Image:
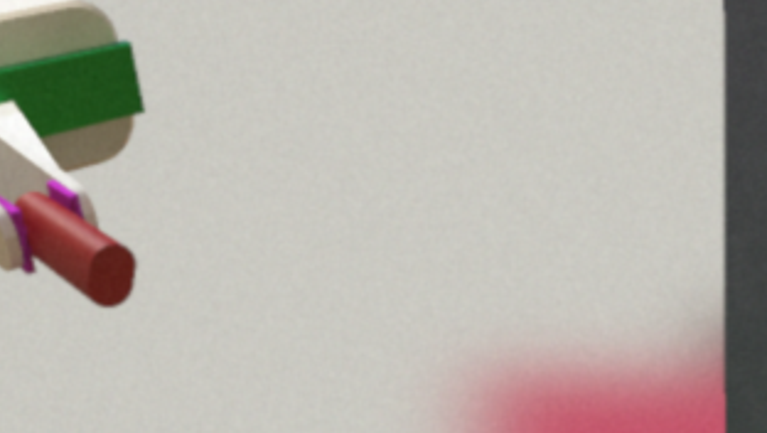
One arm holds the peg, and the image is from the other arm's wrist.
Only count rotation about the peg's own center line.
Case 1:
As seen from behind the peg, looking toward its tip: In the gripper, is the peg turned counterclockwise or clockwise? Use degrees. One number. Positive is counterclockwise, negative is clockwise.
20

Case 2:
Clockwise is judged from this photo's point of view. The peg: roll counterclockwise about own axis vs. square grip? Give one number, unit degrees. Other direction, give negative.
-20

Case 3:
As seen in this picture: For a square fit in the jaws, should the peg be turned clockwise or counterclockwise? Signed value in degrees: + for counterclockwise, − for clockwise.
20

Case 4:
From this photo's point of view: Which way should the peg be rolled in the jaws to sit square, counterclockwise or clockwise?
counterclockwise
